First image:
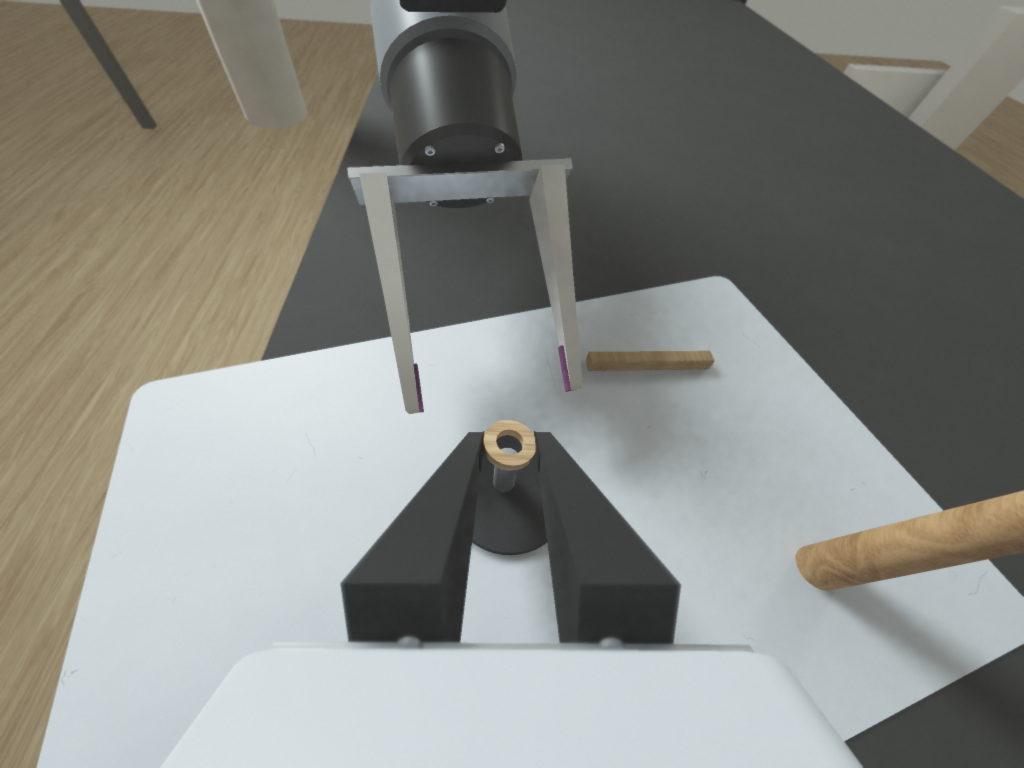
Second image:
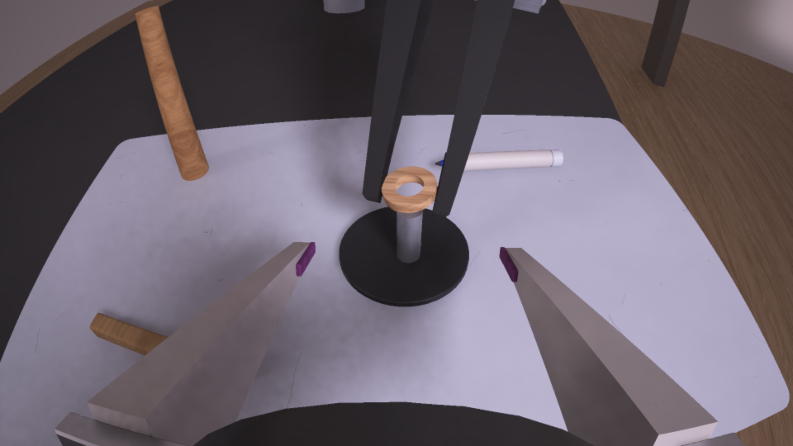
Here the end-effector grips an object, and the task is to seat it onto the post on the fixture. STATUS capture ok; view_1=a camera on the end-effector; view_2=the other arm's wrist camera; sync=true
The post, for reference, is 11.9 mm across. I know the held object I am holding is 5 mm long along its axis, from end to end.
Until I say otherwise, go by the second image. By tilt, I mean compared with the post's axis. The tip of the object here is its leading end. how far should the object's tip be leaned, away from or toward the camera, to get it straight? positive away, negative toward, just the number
-5°

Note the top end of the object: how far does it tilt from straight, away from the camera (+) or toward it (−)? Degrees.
-5°

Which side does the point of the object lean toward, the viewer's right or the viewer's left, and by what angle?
The viewer's right, 7°

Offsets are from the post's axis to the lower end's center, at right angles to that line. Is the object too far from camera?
No
